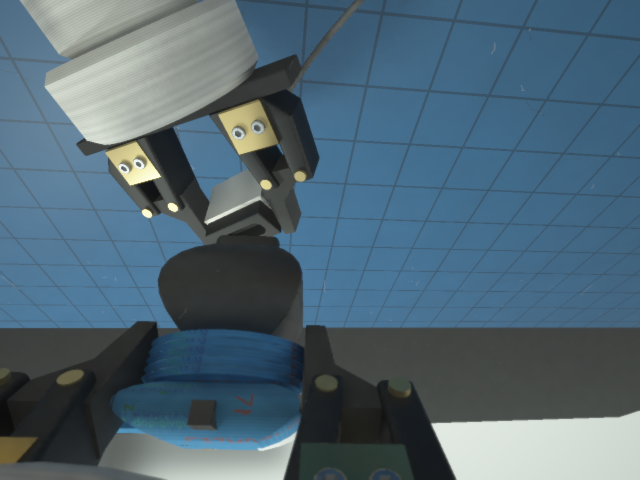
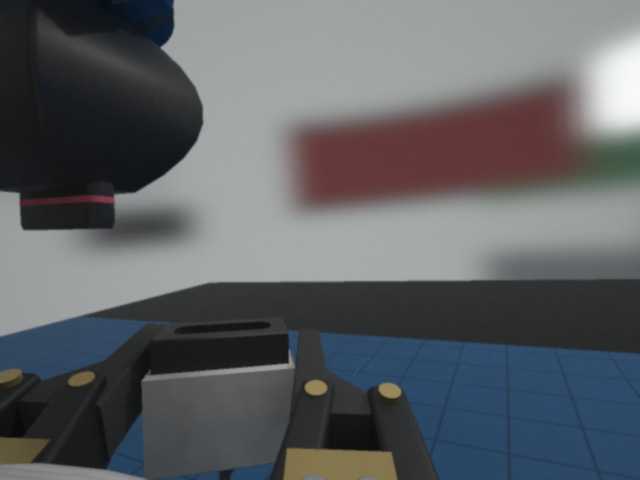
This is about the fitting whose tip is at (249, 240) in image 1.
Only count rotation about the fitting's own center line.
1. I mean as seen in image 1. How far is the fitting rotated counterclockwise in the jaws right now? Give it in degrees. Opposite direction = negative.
0.0
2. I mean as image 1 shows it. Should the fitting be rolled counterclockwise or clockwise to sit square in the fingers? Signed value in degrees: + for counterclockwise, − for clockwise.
0.0
